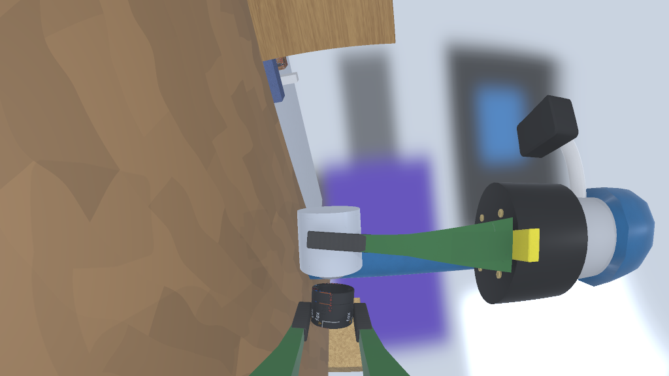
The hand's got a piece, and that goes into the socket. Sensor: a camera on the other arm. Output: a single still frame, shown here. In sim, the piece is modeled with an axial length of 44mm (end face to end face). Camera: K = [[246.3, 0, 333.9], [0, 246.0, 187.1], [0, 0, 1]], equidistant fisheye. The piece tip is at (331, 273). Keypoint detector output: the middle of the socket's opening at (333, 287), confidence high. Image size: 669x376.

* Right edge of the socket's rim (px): (348, 288)
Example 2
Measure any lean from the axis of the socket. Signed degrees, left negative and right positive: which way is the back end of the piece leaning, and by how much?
-4.9°
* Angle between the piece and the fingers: 92.8 degrees
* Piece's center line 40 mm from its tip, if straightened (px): (334, 215)
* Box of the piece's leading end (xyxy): [317, 269, 345, 279]
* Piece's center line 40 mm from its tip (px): (328, 215)
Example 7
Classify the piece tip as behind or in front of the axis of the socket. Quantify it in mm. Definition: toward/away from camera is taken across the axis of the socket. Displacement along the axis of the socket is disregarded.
Unclear from this view: probably between 3.0 mm behind and 15.0 mm behind. I'd look again from closer, or from another side.
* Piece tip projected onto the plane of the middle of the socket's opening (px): (331, 285)
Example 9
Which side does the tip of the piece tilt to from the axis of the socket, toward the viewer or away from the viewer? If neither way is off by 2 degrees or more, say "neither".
Away
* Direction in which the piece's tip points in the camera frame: [0.04, 1.00, 0.03]
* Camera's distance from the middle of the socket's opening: 16.4 cm
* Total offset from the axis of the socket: 7.3 mm
